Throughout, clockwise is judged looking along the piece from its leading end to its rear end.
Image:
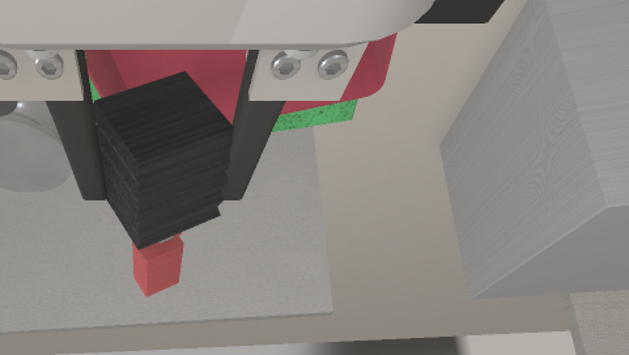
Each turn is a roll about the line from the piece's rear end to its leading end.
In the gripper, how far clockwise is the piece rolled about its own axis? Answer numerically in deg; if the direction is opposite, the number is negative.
28.1
